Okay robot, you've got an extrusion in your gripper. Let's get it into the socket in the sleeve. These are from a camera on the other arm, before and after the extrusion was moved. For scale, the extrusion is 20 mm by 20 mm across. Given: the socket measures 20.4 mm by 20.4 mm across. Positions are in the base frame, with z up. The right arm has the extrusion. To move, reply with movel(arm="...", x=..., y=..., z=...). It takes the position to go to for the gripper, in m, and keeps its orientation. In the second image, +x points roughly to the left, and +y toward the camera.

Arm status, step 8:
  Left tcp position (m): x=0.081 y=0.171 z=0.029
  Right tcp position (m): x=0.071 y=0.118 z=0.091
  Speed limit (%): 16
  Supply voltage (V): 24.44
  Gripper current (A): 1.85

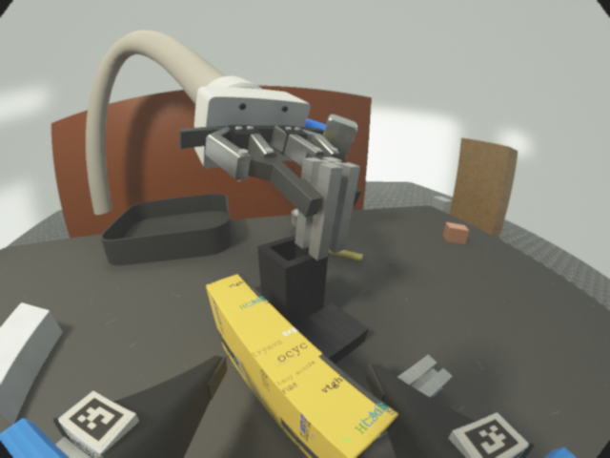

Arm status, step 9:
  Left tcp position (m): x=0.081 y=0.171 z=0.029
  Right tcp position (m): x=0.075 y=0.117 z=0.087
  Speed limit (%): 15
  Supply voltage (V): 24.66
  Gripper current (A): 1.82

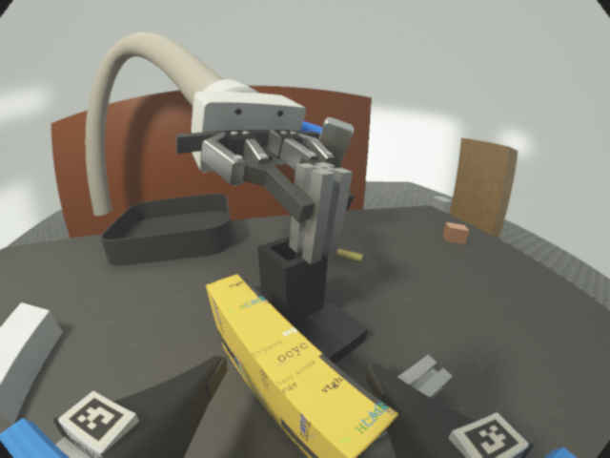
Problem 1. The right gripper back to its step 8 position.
movel(arm="right", x=0.071, y=0.118, z=0.091)
